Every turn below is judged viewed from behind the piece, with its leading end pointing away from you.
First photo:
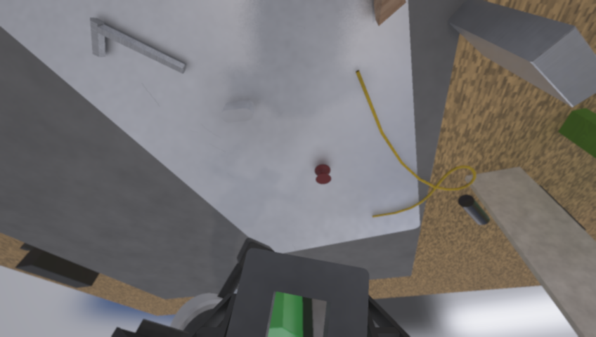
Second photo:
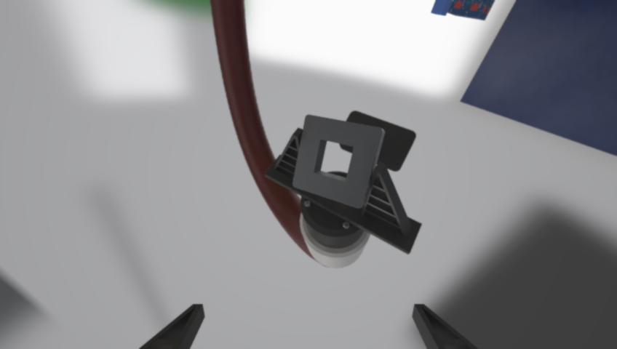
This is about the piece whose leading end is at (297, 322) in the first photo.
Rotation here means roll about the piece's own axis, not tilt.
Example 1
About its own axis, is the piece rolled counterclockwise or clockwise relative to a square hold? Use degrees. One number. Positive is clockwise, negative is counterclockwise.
9.7

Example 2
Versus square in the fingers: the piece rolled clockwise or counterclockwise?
Clockwise
